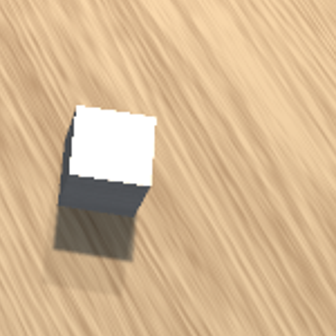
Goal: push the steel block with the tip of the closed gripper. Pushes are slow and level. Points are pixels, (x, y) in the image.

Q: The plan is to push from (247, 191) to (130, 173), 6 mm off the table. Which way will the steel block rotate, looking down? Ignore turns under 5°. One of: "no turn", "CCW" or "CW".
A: no turn

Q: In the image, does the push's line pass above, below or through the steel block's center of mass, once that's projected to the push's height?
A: Through it

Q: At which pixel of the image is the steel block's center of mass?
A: (105, 162)
